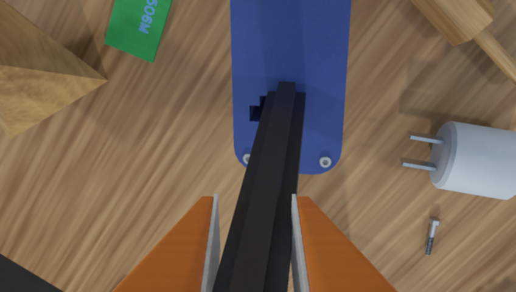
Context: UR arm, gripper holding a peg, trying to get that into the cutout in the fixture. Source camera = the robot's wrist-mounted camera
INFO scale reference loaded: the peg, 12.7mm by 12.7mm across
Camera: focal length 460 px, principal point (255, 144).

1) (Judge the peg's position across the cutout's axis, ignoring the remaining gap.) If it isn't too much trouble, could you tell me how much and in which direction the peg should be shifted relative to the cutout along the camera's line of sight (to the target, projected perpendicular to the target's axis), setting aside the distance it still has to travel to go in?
7.5 mm away from the camera
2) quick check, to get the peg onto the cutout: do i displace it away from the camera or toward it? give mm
away from the camera, 7.5 mm
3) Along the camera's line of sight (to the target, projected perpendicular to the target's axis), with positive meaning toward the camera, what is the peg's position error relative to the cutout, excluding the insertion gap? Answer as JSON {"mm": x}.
{"mm": 7.5}
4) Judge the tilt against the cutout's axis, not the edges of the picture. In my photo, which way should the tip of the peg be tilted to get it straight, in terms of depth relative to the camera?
Away from the camera
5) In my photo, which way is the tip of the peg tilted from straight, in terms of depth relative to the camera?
Toward the camera
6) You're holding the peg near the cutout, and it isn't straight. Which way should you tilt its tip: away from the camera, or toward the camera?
away
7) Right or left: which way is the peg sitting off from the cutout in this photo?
right
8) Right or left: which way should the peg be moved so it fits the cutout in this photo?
left
